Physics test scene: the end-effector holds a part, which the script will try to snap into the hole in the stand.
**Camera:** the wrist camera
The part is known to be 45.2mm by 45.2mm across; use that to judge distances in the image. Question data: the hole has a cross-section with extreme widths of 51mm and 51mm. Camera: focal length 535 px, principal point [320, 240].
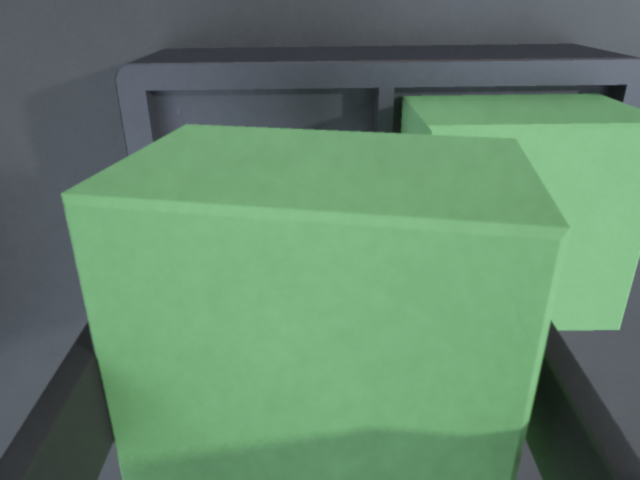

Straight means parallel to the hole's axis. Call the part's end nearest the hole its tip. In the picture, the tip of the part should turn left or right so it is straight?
left
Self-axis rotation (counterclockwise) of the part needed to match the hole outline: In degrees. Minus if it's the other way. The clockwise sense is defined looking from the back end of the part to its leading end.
1
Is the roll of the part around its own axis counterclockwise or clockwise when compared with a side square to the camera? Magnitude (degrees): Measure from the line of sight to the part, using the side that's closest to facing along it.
counterclockwise, 14 degrees
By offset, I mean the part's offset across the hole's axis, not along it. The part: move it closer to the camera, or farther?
Farther
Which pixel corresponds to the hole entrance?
[268, 198]
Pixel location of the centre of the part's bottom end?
[340, 274]
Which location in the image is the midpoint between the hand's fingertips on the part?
[320, 317]
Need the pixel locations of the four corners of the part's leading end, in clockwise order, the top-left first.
[194, 128], [507, 142], [468, 401], [218, 370]
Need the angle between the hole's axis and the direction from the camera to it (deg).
21 degrees
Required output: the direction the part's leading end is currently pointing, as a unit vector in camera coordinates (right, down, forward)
[0.18, -0.41, 0.89]
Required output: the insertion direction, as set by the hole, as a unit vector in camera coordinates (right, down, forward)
[-0.01, -0.43, 0.90]
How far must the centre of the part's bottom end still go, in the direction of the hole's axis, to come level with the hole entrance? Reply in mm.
46.9 mm
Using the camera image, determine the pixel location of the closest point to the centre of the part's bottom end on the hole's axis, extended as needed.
[245, 303]
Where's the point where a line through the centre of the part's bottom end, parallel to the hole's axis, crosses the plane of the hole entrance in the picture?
[331, 177]
